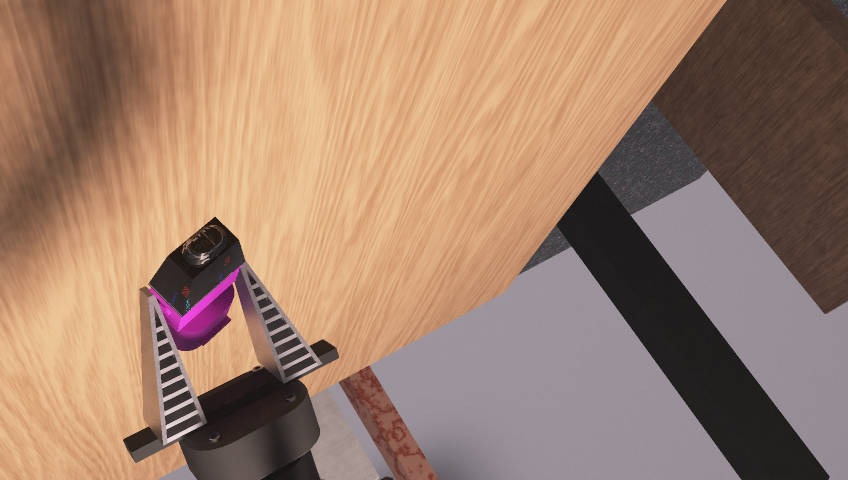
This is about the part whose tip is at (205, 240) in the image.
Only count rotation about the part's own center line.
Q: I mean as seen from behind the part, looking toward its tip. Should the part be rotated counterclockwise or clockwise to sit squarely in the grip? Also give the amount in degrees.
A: 18 degrees counterclockwise
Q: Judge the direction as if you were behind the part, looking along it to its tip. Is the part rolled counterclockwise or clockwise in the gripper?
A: clockwise
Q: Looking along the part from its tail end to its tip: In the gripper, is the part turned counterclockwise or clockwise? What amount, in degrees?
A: 18 degrees clockwise
